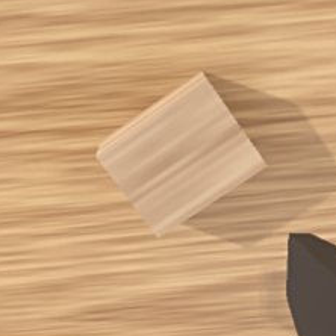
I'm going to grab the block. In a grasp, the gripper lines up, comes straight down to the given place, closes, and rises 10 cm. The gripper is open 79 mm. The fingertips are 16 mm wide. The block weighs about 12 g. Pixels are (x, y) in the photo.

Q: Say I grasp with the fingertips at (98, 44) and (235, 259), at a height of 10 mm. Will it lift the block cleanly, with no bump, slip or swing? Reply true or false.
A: true
